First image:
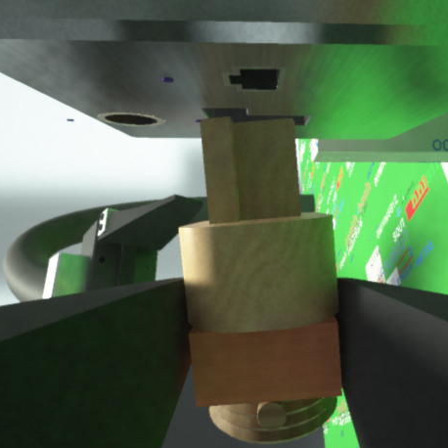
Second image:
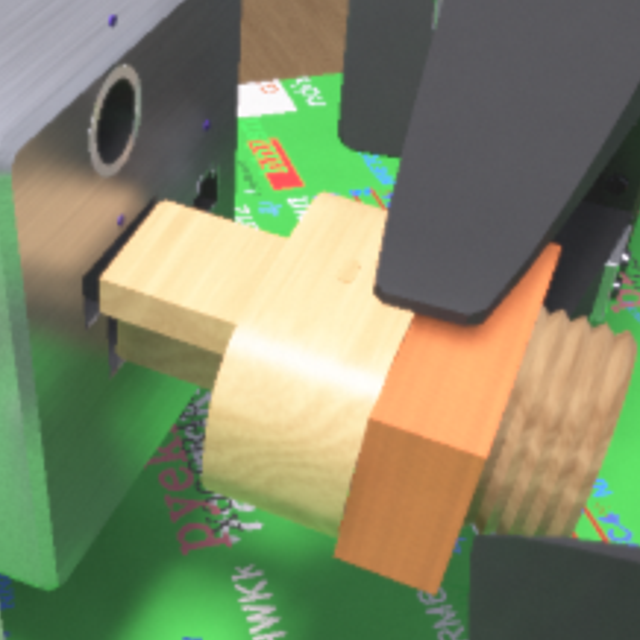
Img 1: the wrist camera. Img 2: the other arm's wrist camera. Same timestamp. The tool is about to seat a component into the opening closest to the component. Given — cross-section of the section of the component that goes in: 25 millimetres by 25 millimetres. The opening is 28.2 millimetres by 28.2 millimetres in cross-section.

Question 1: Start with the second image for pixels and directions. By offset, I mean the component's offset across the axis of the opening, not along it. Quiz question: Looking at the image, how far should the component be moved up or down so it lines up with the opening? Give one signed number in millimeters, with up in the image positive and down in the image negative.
-2 mm
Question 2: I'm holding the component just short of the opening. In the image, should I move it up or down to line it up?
down
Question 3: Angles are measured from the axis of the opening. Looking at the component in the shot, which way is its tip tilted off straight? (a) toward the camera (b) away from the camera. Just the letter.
a
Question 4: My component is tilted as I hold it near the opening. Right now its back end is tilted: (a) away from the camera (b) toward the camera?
a
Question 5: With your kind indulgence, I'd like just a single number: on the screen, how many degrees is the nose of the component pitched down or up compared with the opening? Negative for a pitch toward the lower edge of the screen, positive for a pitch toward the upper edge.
+3°
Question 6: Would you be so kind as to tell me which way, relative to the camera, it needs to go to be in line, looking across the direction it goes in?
Away from the camera
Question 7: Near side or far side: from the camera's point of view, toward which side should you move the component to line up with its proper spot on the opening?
Far side
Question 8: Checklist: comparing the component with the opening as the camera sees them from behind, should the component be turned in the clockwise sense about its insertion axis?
Yes
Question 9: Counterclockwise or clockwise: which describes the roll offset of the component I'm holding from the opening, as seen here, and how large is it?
Counterclockwise, 2°.
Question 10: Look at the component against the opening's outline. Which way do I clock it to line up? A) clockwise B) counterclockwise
A
